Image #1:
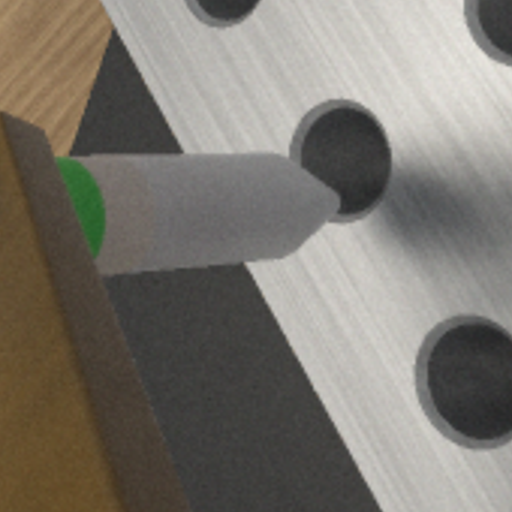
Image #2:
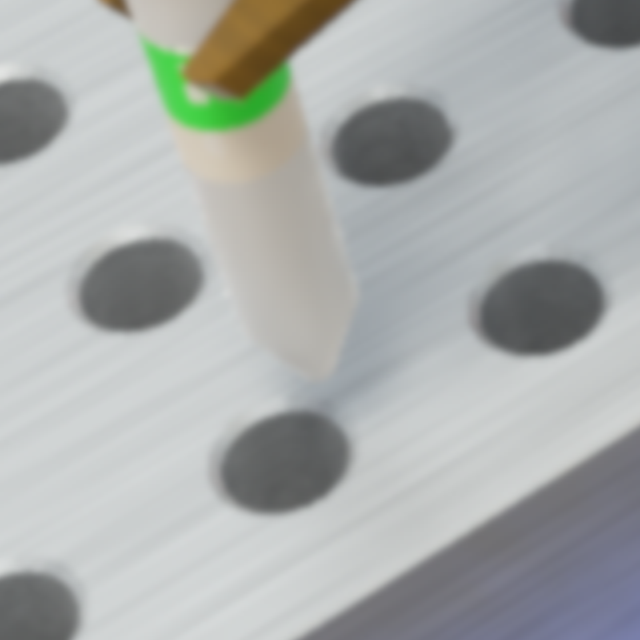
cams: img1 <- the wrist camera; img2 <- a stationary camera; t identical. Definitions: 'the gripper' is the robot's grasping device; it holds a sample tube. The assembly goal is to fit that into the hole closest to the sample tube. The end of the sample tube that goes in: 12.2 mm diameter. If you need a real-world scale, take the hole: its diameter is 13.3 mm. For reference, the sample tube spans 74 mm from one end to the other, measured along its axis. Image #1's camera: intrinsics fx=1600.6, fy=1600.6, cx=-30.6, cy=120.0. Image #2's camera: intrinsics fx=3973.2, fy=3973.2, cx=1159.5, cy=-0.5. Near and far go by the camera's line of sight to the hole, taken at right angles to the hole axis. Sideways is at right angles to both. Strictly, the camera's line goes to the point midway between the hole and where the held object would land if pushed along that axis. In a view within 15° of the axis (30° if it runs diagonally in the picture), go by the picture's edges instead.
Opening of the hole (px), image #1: [338, 161]
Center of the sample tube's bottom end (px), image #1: [329, 202]
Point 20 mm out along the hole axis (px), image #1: [233, 162]
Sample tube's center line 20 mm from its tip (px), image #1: [217, 208]
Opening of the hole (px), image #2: [283, 455]
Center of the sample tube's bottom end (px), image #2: [318, 370]
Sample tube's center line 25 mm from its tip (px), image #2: [267, 210]
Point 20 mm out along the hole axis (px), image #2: [240, 331]
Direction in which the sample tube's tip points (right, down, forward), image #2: [0.04, 0.68, 0.73]
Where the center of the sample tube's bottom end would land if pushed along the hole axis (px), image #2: [334, 417]
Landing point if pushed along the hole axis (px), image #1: [369, 200]
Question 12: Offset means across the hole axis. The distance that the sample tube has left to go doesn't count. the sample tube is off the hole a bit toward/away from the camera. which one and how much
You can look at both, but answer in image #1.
toward, 4 mm
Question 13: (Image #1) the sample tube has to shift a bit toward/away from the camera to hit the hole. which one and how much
away, 4 mm
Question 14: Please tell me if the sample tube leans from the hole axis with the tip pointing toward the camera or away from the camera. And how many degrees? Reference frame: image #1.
1 degree toward
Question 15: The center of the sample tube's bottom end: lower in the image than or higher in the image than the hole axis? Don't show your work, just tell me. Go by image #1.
Lower
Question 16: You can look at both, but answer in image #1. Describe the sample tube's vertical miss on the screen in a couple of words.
Too far down
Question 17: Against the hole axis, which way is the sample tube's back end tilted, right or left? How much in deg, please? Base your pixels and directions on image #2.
0 degrees
